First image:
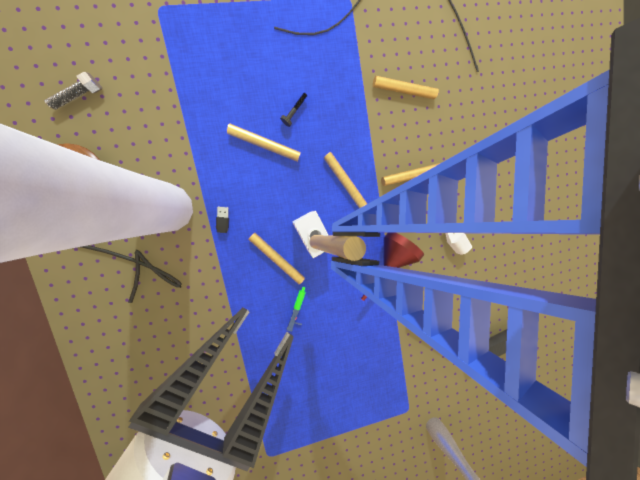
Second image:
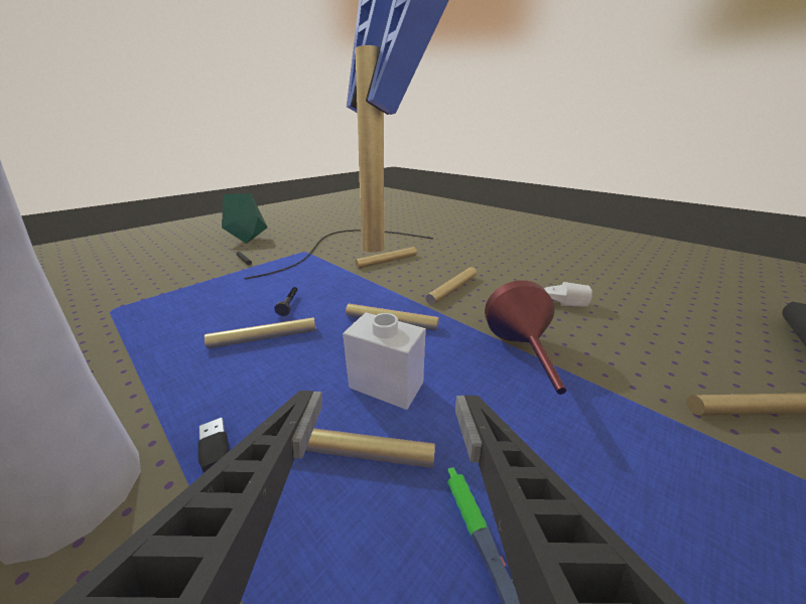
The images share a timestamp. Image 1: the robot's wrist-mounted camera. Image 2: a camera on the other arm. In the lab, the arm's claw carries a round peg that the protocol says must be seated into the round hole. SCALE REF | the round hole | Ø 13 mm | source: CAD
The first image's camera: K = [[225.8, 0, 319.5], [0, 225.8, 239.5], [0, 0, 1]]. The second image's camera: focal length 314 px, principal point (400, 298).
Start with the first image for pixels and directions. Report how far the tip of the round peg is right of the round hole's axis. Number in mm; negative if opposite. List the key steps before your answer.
Tip at (316, 241), round hole at (315, 236)
Gap along the axis ≈ 47.1 mm
Pushed straight in, it lands at (309, 236)
Its miss has a component of 6.1 px left
Scale that way ≈ 0.94 px/mm
Offset = 6.1 / 0.94 = 6.5 mm
=> -6.5
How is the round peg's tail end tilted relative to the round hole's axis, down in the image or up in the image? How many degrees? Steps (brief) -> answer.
Tip at (316, 241)
50 mm back along its center line: (333, 244)
If it were straight, that would be at (327, 250)
The difference has a component of 5.7 px up in the image
At about 1.56 px/mm, that's 5.7 / 1.56 = 3.7 mm
Its tail end leans asin(3.7 / 50) = 4° that way, so its tip points down in the image
=> up, 4 degrees
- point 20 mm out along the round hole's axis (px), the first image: (318, 237)
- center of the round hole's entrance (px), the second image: (384, 319)
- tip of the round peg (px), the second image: (372, 249)
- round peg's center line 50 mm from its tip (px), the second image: (371, 142)
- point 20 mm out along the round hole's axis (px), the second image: (383, 290)
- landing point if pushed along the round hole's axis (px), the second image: (376, 323)
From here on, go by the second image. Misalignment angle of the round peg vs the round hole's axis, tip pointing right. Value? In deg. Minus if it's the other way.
-2
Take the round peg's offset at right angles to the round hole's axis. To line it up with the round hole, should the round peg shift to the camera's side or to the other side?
the other side
